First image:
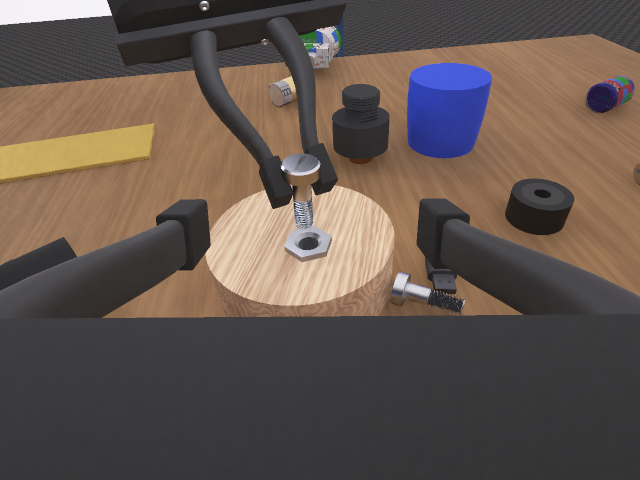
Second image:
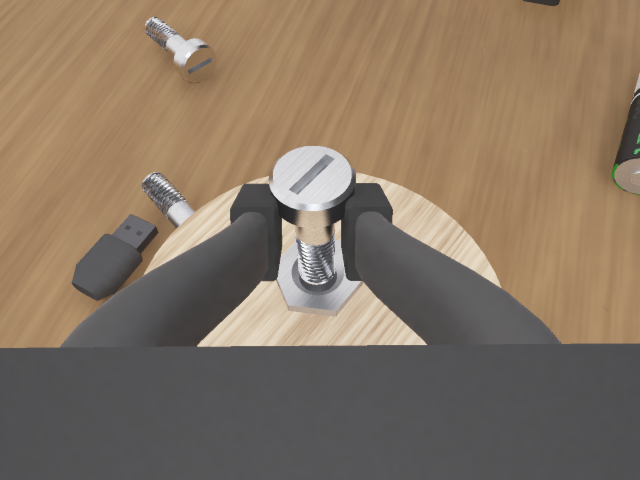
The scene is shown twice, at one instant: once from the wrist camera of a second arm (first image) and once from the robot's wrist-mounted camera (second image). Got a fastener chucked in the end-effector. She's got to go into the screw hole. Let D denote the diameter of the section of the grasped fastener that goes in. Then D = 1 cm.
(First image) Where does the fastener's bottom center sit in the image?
[304, 224]
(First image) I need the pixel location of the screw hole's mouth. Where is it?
[308, 240]
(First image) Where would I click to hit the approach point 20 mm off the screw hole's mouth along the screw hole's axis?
[305, 211]
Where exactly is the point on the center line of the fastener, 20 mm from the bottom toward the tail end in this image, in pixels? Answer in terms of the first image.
[302, 193]
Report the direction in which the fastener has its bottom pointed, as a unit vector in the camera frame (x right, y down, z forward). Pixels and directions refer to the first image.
[0.02, 0.74, 0.67]
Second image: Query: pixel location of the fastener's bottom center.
[316, 270]
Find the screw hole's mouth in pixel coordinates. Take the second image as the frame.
[317, 271]
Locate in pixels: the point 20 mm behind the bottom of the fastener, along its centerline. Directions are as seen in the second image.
[314, 225]
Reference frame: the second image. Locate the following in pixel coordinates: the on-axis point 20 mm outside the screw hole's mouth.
[317, 232]
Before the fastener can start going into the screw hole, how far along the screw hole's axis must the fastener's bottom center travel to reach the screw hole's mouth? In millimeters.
8 mm
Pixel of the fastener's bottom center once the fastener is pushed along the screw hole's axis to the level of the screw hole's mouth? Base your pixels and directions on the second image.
[317, 285]
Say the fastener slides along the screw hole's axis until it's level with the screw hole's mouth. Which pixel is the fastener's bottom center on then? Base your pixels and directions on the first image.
[305, 236]
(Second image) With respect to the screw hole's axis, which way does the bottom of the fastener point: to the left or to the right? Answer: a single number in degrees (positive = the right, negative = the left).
+1
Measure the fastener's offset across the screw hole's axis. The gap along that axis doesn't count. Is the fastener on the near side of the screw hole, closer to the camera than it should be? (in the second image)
Yes
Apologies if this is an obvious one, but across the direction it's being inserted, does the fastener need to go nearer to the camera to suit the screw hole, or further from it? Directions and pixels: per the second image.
further
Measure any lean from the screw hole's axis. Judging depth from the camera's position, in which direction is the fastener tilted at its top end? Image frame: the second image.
Away from the camera's position
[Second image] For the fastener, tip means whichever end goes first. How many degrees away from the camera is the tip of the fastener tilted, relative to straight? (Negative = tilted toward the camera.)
-3°
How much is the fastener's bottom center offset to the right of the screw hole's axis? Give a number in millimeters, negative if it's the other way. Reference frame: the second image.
0
